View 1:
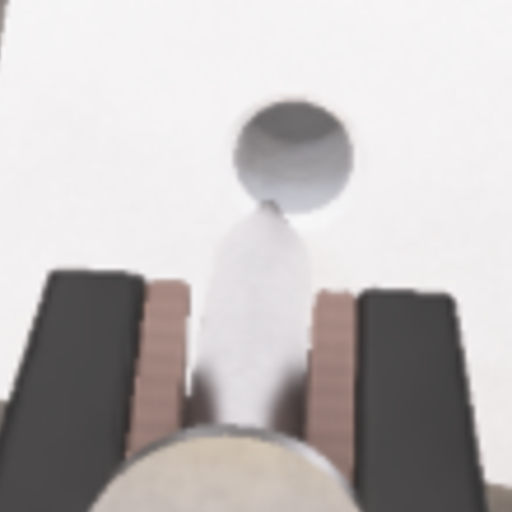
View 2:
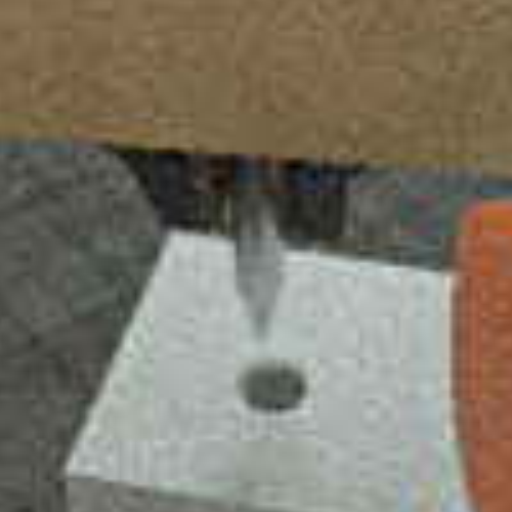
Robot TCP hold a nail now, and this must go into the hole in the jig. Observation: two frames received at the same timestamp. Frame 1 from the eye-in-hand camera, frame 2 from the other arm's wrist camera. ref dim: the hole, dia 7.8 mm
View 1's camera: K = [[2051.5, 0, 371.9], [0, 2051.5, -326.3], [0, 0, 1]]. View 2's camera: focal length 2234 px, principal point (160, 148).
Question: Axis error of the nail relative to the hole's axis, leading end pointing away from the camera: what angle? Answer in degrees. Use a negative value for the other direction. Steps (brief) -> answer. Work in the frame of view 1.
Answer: If it were straight, the nail would be seen about 23° from end-on
It's seen about 23° from end-on
Its rear end leans 23 - 23 = 0°
=> 0
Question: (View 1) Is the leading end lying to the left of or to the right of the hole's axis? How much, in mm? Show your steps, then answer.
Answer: Leading end at (269, 206), hole at (293, 162)
Gap along the axis ≈ 7.3 mm
Pushed straight in, it lands at (273, 159)
Its miss has a component of 20.7 px to the left
Scale that way ≈ 15.68 px/mm
Offset = 20.7 / 15.68 = 1.3 mm
=> left, 1.3 mm
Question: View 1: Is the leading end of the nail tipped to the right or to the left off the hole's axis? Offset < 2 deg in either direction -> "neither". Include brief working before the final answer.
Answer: Leading end at (269, 206)
30 mm back along its center line: (238, 470)
If it were straight, that would be at (245, 474)
The difference has a component of 7.5 px to the left
At about 21.84 px/mm, that's 7.5 / 21.84 = 0.3 mm
Its rear end leans asin(0.3 / 30) = 1° that way, so its leading end points to the right
=> neither
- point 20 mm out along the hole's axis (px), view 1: (284, 306)
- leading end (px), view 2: (261, 337)
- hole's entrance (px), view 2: (273, 385)
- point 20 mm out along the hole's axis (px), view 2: (270, 255)
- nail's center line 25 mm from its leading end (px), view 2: (254, 166)
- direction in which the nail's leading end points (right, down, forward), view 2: [0.06, 0.80, 0.60]
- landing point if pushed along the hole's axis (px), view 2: (262, 383)
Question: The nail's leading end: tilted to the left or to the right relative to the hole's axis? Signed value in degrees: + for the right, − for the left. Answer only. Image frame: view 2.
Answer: 1
